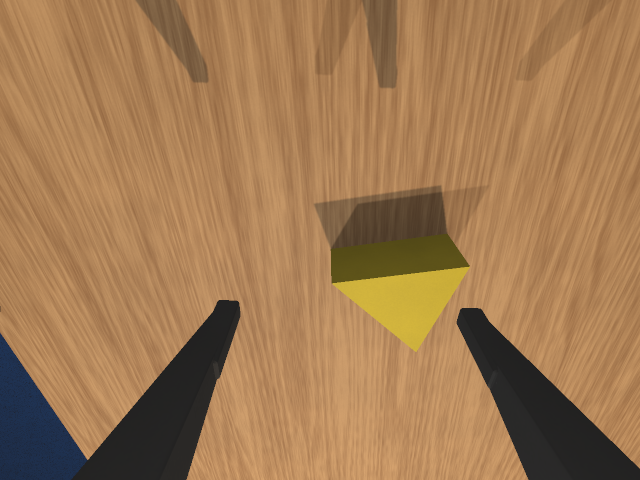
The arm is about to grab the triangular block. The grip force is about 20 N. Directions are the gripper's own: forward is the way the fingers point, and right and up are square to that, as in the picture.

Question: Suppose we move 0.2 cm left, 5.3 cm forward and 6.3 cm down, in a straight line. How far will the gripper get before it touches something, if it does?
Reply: About 7.0 cm

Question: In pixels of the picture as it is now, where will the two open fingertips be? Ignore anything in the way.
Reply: [268, 333] and [397, 337]
